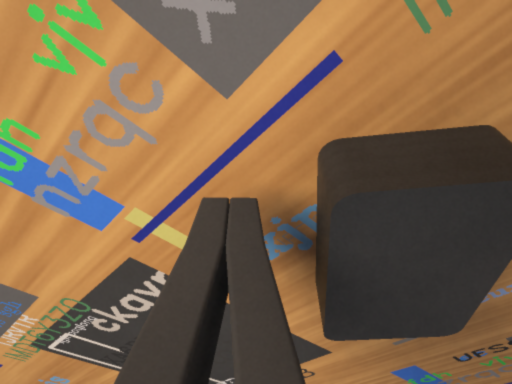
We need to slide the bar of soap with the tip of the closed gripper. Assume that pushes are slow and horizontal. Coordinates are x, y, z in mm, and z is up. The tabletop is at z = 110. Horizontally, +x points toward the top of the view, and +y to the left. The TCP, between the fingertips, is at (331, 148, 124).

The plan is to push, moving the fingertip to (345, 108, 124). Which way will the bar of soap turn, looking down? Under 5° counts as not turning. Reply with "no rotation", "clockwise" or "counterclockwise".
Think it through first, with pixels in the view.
The push goes from (231, 225) to (369, 191).
In the view, it goes mostly right.
The center of mass is at (398, 252). Projected to the push's height, it's at (399, 257).
The push's line passes above the center of mass.
Pushing right, above the center of mass, turns it clockwise.
Answer: clockwise

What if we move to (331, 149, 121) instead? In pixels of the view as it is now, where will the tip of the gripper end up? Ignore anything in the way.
(229, 218)

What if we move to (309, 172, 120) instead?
(168, 255)
